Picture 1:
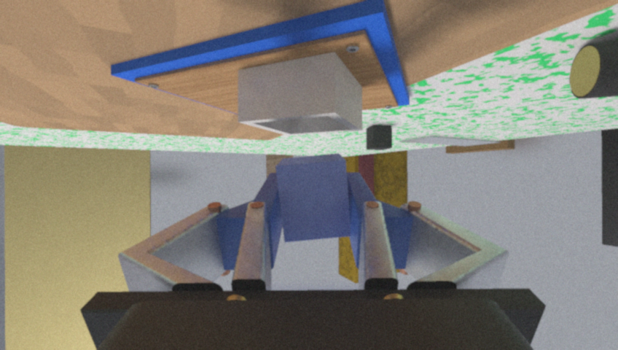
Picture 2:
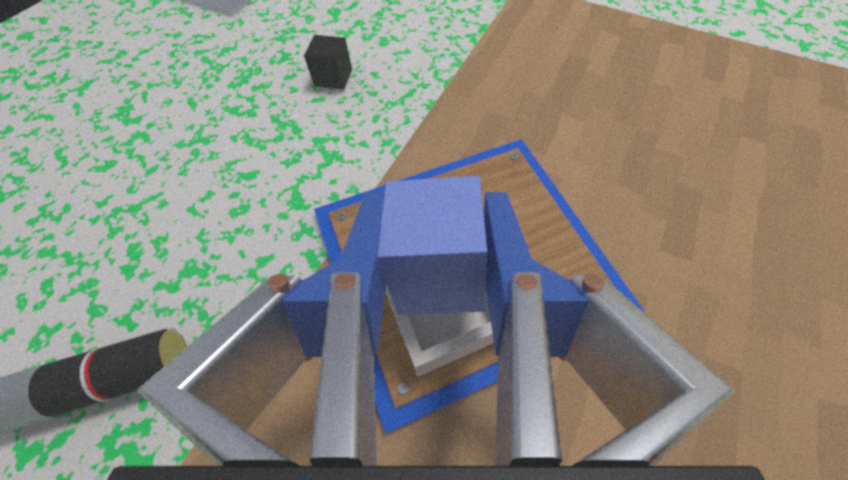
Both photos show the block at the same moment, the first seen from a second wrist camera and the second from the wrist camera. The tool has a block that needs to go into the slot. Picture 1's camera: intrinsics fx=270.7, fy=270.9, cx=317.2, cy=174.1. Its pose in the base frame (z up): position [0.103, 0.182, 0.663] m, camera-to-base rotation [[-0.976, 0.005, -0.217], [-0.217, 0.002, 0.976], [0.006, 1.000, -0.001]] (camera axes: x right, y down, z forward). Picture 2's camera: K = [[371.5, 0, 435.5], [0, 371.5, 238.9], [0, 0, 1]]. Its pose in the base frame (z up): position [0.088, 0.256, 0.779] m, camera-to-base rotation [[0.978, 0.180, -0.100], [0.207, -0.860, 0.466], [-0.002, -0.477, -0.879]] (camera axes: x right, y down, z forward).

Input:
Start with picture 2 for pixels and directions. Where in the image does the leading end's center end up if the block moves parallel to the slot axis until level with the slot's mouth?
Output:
(440, 291)
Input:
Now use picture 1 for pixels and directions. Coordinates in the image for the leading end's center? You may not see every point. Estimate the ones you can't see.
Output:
(310, 158)
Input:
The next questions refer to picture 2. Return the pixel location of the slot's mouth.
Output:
(446, 292)
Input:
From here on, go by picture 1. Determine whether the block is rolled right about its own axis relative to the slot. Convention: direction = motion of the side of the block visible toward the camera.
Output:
yes
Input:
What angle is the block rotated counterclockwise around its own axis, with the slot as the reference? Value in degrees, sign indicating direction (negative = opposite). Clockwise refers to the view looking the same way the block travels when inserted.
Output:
-23
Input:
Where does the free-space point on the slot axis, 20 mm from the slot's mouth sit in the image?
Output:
(306, 169)
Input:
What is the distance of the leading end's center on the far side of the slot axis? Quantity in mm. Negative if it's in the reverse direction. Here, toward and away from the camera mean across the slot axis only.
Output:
0.2
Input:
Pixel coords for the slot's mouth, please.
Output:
(306, 126)
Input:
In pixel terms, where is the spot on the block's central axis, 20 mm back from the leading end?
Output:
(314, 200)
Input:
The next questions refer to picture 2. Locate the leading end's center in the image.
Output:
(441, 276)
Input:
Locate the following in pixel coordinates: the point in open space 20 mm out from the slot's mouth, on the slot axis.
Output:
(447, 271)
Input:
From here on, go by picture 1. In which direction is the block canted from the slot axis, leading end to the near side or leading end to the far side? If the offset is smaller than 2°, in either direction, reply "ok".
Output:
near side
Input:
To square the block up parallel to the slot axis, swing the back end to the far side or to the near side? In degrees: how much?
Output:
near side, 10°
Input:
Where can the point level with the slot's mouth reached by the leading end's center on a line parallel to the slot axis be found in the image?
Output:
(310, 126)
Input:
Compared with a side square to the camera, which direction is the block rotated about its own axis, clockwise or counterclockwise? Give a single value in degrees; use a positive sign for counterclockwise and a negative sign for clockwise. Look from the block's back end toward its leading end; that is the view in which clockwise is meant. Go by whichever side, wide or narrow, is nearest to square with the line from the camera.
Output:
1
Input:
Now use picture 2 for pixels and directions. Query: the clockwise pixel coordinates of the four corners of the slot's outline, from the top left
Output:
(389, 270), (467, 240), (506, 314), (421, 351)
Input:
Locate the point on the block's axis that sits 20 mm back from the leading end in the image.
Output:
(436, 242)
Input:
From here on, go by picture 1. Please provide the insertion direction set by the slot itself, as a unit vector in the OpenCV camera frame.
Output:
[-0.01, -1.00, 0.00]
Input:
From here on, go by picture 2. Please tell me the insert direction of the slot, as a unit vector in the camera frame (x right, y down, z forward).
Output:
[0.00, 0.48, 0.88]
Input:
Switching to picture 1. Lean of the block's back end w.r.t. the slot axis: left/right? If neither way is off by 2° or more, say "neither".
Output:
right
